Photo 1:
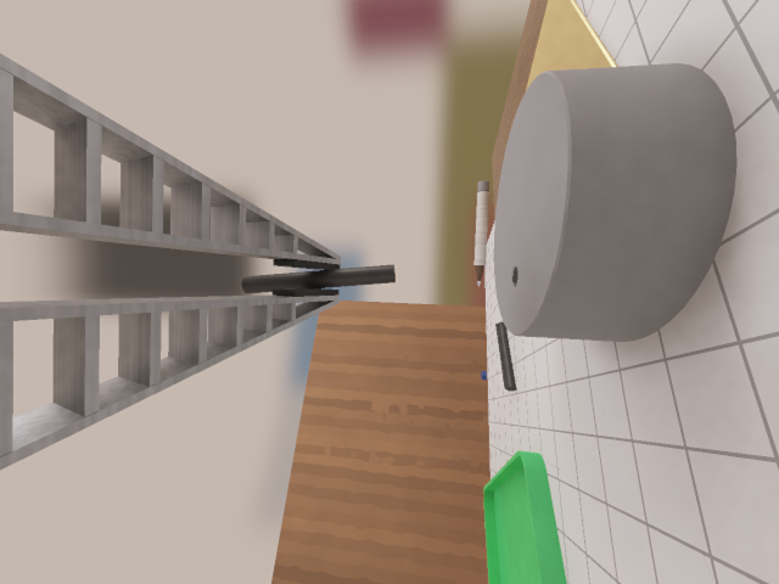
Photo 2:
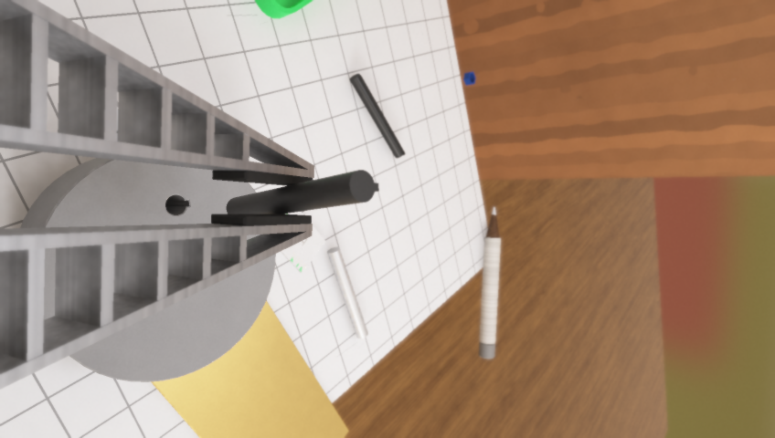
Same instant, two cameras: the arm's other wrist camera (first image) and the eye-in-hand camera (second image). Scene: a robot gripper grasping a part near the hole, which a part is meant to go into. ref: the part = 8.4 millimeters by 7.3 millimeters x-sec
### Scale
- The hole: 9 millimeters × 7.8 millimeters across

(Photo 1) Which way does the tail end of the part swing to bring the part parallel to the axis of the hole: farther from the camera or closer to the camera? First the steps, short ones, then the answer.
If it were straight, the part would be seen about 97° from end-on
It's seen about 93° from end-on
Its tail end leans 97 - 93 = 4° closer to the camera, so its leading end points farther from the camera
Answer: farther

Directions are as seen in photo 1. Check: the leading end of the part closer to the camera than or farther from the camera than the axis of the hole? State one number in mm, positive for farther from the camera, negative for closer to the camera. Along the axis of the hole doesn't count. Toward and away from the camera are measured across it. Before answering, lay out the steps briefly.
Photo 1: leading end at [394, 273], hole at [514, 277]
Photo 2: leading end at [237, 208], hole at [176, 205]
Let g be the gap along the axis, d the offset away from photo 1's camera, and s the offset downward in photo 1
s ≈ 0.0 mm
In photo 1 it looks 44.1 mm out along the axis: 0.97 g + 0.24 d = 44.1
In photo 2 it looks 17.5 mm out along the axis: 0.38 g + 0.92 d = 17.5
Solving: g = 45.4 mm, d = 0.3 mm
Answer: 0.3

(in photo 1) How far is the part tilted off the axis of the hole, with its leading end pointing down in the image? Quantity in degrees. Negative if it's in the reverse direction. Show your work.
Leading end at [394, 273]
50 mm back along its center line: [272, 283]
If it were straight, that would be at [276, 270]
The difference has a component of 13.0 px down in the image
At about 2.42 px/mm, that's 13.0 / 2.42 = 5.4 mm
Its tail end leans asin(5.4 / 50) = 6° that way, so its leading end points up in the image
Answer: -6
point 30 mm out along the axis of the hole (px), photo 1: [434, 274]
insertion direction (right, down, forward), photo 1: [0.99, 0.04, -0.14]
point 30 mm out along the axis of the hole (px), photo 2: [214, 207]
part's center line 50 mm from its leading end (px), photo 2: [332, 191]
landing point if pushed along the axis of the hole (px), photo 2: [176, 205]
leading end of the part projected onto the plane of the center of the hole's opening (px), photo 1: [514, 277]

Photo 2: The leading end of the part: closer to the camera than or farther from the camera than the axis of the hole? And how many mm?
0.0 mm
